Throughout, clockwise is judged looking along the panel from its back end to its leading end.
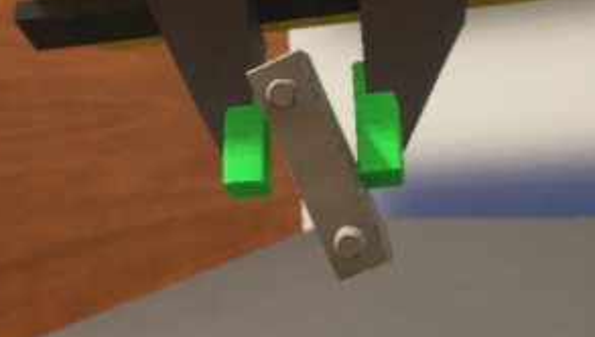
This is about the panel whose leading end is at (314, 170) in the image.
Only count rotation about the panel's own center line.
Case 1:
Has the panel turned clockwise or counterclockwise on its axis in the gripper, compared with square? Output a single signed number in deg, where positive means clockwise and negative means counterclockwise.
19
